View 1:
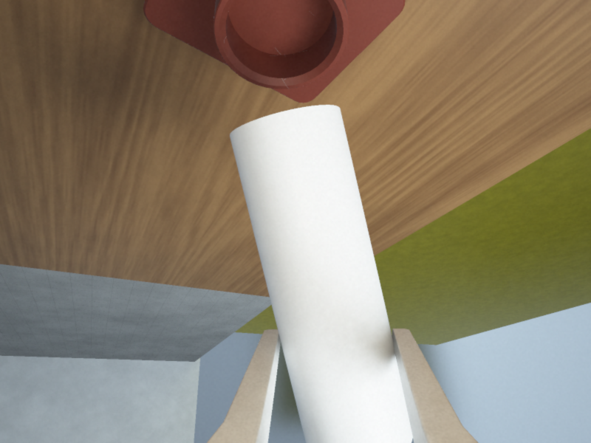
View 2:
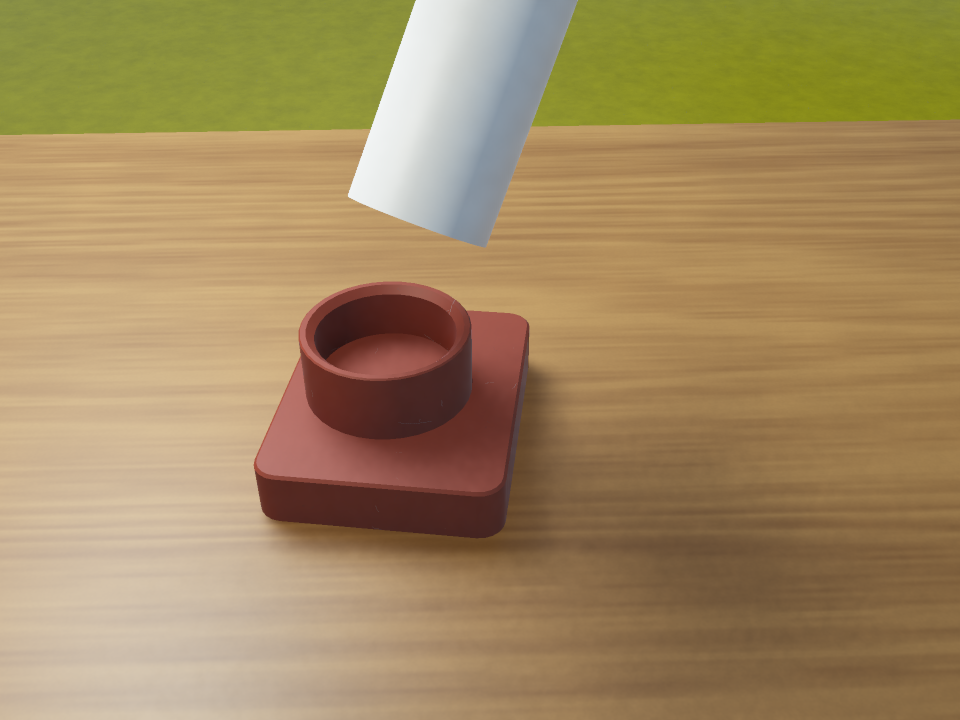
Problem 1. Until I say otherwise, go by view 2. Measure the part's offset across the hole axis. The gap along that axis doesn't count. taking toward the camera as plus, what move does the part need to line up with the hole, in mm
+4.5 mm
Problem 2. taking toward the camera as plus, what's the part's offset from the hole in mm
-4.5 mm
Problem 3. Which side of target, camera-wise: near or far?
Far.
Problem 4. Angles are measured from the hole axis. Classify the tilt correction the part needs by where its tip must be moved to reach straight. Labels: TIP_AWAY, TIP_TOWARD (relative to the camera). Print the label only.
TIP_AWAY
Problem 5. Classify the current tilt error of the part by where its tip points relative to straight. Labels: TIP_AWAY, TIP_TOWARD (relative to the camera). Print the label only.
TIP_TOWARD
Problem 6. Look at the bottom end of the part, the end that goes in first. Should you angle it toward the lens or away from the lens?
away
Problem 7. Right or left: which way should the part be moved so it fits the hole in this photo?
left
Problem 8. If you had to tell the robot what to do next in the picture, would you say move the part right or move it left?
I'd say move it left.
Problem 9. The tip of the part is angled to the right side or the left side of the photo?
It is angled to the left side.
